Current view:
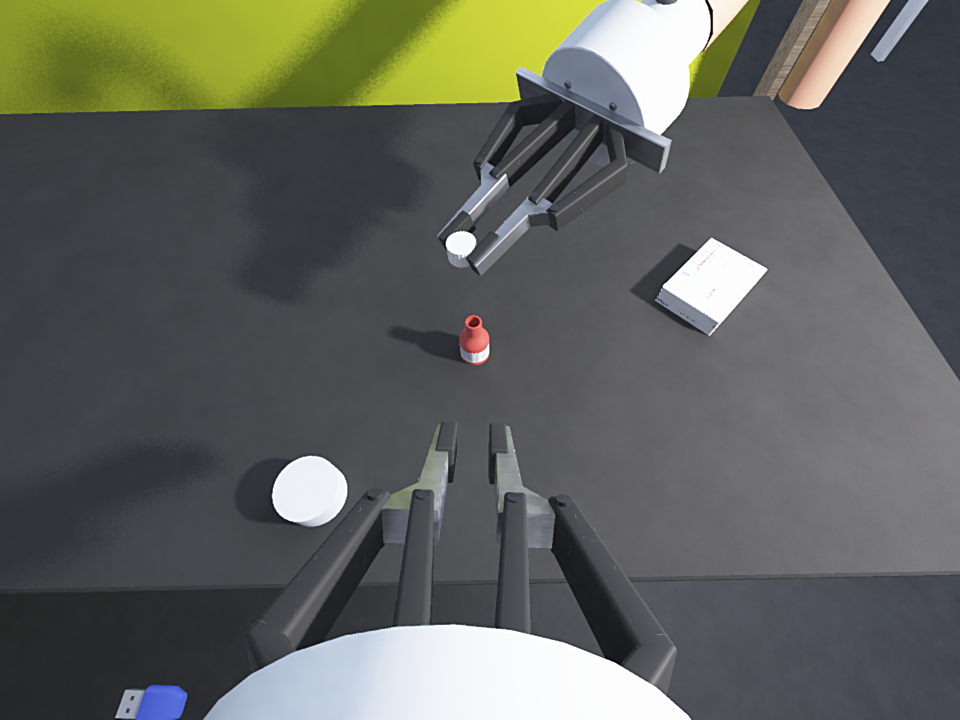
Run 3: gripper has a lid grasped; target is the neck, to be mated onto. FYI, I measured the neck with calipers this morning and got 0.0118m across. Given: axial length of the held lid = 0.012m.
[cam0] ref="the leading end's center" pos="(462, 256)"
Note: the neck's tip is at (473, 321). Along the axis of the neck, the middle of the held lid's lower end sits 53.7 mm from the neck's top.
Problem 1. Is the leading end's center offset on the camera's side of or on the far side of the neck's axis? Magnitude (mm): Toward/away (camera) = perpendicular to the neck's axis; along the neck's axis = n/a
13.0 mm to the far side
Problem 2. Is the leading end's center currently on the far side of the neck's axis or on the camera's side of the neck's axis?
far side
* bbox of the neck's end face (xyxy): [465, 315, 481, 328]
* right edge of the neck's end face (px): (481, 321)
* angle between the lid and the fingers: 74°
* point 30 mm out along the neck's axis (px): (472, 295)
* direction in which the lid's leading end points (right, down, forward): [0.03, 0.46, 0.89]
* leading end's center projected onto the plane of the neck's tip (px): (466, 307)
